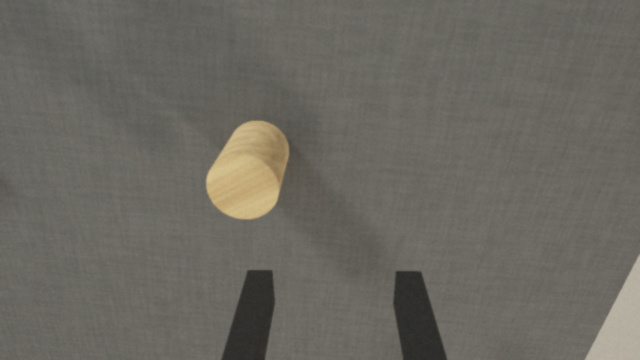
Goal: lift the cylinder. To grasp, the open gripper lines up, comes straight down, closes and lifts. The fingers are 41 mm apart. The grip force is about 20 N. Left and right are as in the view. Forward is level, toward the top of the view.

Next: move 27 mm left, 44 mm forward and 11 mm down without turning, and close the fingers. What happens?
It's held firmly, and lifts cleanly.
